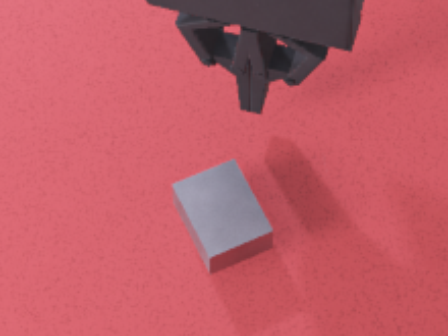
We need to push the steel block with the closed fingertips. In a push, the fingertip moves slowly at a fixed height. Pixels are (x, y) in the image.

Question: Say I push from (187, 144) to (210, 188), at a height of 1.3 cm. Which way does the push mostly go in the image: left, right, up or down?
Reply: down

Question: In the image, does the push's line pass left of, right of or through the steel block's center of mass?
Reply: Through it

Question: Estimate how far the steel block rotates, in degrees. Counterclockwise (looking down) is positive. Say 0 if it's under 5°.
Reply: 0
